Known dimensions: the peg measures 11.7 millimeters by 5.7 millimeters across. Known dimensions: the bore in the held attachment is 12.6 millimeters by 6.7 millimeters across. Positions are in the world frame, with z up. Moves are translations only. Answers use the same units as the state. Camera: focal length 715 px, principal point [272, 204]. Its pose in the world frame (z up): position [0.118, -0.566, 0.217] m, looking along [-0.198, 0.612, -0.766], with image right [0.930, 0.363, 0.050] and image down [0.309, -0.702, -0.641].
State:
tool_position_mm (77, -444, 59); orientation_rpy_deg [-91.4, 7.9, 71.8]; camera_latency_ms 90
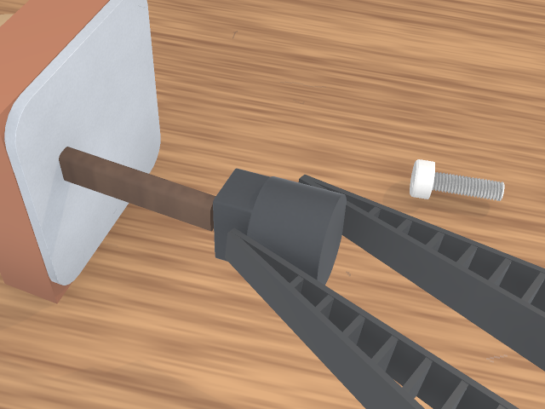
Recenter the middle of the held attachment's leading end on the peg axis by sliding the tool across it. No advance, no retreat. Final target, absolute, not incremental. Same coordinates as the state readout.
(77, -444, 57)
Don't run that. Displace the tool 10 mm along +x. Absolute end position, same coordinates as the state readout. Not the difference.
(87, -444, 59)
